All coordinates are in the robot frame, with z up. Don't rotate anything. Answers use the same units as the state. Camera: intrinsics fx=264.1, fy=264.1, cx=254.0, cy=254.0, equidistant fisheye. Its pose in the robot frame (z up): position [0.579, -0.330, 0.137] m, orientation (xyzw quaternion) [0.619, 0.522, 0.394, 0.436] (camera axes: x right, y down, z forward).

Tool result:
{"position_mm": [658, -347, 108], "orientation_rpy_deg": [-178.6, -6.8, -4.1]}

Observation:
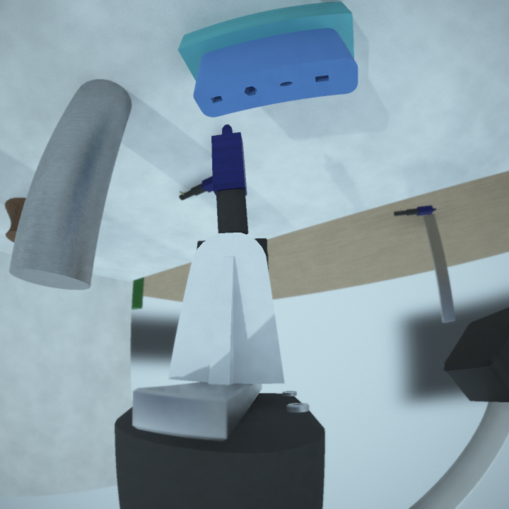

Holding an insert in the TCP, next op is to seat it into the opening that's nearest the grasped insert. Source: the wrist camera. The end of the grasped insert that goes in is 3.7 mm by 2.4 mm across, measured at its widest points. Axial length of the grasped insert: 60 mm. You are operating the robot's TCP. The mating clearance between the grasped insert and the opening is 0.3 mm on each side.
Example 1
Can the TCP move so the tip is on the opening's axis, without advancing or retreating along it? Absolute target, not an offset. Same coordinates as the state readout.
[656, -351, 108]
